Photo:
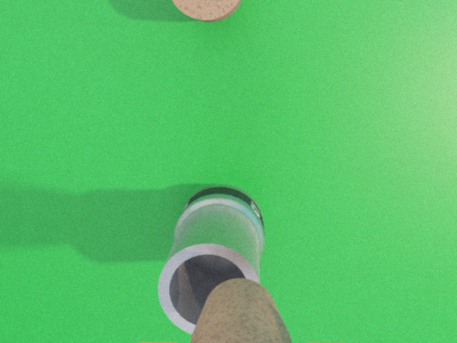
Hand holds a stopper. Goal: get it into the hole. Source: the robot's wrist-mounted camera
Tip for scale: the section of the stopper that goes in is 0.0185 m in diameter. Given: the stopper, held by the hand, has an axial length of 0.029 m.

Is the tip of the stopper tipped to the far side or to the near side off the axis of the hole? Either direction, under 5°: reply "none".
none

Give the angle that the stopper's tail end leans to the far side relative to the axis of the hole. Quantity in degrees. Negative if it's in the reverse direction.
-2

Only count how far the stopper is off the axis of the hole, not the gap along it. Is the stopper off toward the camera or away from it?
toward

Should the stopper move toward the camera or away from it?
away

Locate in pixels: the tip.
(239, 311)

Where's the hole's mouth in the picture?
(208, 291)

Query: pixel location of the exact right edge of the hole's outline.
(248, 296)

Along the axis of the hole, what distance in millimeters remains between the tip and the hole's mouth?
14.6 mm

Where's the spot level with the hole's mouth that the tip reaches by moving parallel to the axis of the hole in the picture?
(241, 279)
